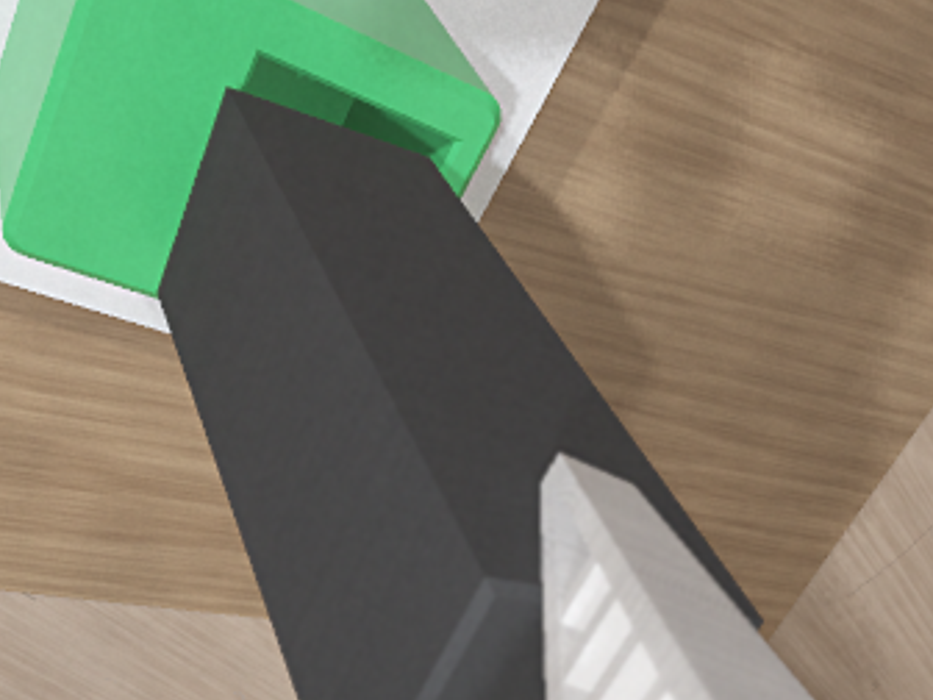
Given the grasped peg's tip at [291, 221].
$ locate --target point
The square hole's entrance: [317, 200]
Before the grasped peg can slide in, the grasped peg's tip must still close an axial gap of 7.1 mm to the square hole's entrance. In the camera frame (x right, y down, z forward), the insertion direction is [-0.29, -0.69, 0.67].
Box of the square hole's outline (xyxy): [178, 57, 456, 321]
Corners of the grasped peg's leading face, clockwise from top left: [229, 92], [418, 158], [344, 330], [164, 284]
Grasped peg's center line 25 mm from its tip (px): [330, 296]
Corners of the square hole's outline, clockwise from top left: [260, 57], [456, 144], [365, 321], [178, 257]
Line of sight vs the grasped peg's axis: 29°
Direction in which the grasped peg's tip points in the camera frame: [-0.34, -0.67, 0.66]
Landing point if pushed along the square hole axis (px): [283, 201]
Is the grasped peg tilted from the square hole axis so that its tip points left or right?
Left
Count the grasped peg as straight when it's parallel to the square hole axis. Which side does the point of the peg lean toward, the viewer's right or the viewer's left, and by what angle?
The viewer's left, 3°
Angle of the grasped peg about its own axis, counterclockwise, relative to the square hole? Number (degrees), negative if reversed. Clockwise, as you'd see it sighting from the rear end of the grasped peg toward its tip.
3
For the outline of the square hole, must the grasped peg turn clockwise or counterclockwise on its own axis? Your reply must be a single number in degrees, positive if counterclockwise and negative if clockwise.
-3
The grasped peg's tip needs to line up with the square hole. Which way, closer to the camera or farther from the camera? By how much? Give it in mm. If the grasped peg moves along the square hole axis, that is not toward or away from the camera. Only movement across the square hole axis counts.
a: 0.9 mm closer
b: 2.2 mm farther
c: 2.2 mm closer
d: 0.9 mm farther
b
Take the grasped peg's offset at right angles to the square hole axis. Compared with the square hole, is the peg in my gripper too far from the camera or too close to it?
It's too close to the camera.
